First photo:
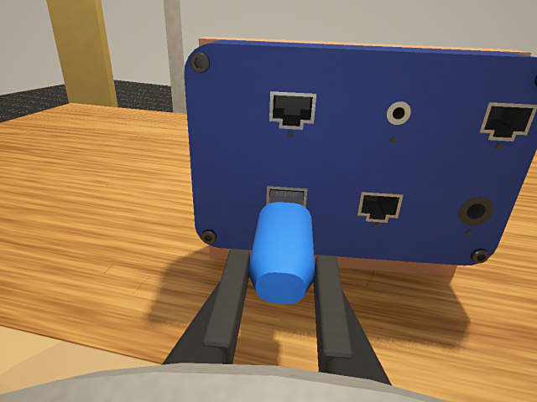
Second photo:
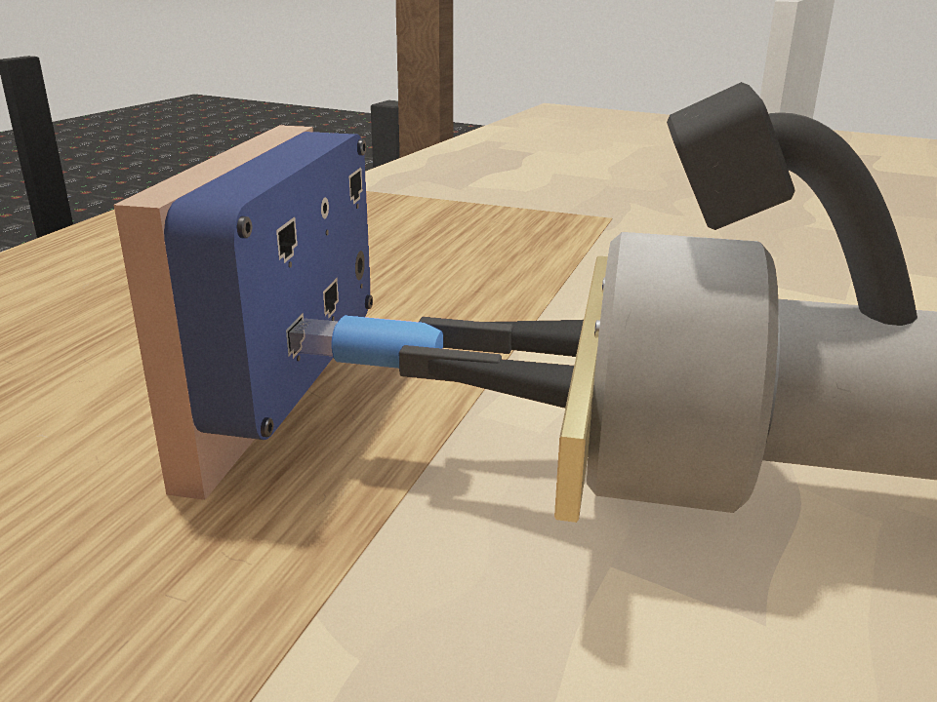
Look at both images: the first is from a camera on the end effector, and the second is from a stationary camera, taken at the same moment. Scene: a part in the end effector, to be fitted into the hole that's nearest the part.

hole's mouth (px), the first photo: [286, 199]
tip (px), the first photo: [286, 199]
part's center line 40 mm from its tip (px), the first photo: [281, 268]
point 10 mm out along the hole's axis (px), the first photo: [285, 212]
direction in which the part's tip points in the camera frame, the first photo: [0.07, -0.46, 0.89]
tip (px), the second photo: [296, 334]
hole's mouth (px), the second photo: [295, 334]
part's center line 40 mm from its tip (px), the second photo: [415, 345]
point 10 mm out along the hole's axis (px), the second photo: [324, 337]
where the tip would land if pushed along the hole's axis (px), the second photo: [295, 334]
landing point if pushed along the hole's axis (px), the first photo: [286, 198]

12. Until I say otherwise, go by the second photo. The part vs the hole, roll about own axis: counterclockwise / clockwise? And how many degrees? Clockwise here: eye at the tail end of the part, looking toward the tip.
0.0°

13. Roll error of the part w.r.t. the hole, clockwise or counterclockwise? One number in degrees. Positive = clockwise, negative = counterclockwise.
0.0

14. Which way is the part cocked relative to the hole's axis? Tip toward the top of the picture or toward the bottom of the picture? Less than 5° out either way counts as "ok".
ok

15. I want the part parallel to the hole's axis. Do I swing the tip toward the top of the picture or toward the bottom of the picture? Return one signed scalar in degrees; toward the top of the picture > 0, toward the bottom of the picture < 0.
0.0

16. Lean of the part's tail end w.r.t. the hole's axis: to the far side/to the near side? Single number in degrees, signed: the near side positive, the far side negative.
0.0

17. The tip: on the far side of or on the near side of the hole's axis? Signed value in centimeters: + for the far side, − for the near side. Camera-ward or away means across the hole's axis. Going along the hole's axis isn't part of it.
0.00
